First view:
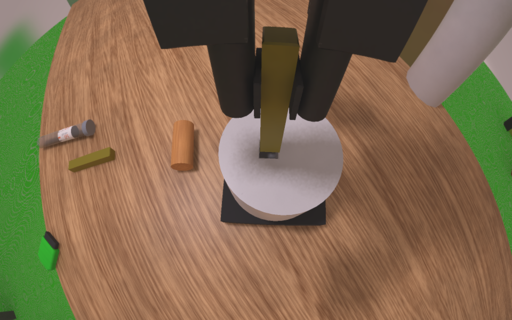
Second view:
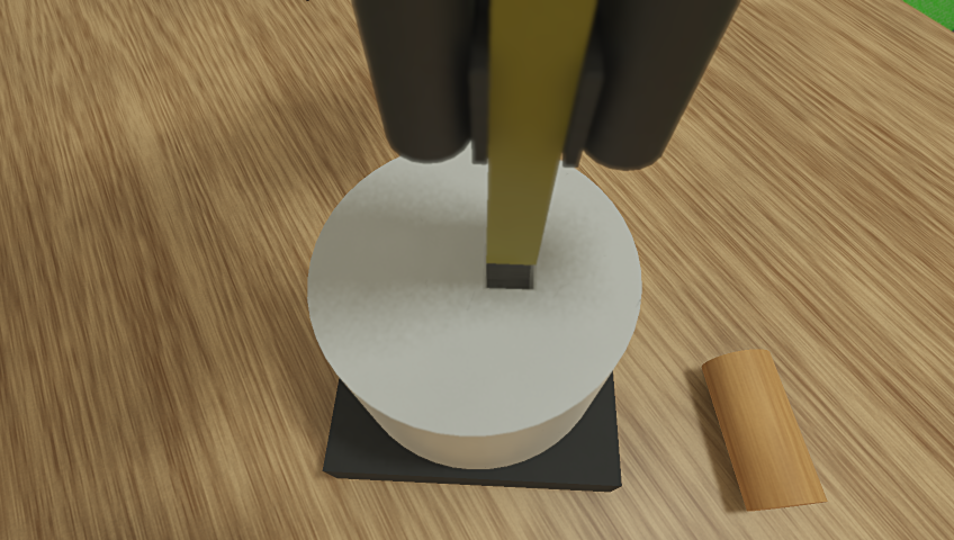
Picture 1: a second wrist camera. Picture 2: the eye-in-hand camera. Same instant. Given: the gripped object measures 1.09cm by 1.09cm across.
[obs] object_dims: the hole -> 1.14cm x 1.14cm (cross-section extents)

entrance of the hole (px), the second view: (510,266)
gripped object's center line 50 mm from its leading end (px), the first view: (276,78)
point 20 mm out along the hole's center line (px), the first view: (271,134)
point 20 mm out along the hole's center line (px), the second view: (513,219)
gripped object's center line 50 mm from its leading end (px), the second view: (531,73)
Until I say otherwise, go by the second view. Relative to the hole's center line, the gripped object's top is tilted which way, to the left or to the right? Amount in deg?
right, 1°
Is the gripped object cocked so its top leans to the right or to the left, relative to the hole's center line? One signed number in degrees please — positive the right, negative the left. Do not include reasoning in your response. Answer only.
1
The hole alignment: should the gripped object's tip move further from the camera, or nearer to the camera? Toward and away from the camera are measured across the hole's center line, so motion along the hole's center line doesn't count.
nearer
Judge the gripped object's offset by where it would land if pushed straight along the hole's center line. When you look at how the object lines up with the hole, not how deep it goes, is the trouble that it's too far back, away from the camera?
Yes
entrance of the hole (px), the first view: (268,149)
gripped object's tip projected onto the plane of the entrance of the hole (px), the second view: (510,263)
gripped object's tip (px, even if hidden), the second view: (511,243)
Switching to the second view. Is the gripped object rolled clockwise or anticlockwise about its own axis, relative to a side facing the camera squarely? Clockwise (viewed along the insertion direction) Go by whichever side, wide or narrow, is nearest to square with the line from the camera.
anticlockwise
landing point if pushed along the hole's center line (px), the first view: (268,150)
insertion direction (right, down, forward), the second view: [0.02, 0.48, 0.88]
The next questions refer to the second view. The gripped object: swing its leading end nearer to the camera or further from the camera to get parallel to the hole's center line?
nearer
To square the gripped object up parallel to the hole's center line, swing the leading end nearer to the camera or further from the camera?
nearer
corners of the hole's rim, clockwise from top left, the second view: (487,245), (533,246), (534,288), (485,286)
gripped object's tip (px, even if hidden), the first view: (269,143)
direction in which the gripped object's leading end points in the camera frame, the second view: [0.01, 0.42, 0.91]
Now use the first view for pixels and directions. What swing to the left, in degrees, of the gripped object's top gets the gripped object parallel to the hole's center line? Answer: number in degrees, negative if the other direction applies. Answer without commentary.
-1
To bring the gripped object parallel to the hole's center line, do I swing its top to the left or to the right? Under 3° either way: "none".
none
